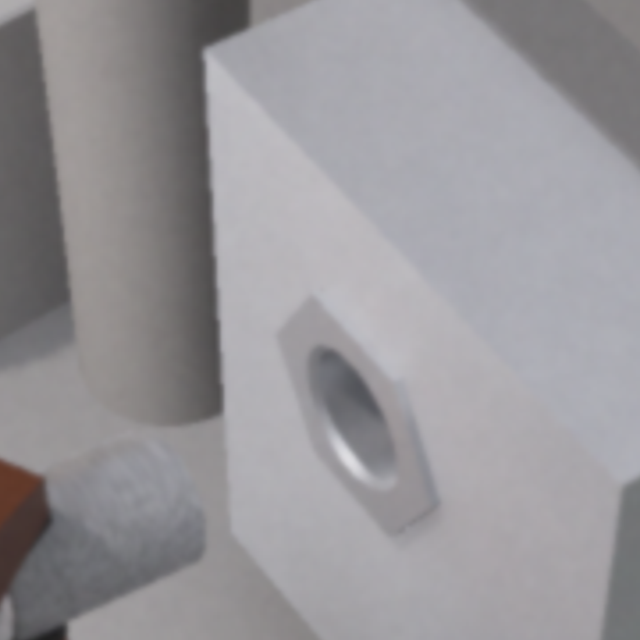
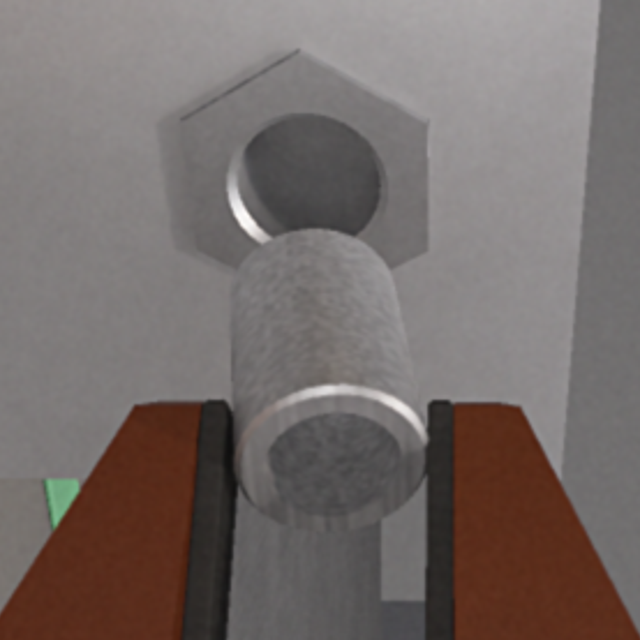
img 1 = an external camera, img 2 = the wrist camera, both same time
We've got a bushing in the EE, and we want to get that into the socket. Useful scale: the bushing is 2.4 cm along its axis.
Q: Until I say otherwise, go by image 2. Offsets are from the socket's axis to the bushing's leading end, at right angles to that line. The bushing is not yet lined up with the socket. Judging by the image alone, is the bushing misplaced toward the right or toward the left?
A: Toward the right
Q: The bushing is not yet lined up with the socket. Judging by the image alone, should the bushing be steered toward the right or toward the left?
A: Toward the left
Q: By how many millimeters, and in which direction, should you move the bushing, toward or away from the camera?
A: 0.8 mm away from the camera
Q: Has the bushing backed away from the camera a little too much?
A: No
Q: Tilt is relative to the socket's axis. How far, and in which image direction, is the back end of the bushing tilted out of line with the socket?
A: 9° to the right
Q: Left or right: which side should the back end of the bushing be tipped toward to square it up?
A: Left
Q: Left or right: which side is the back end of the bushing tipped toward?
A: Right
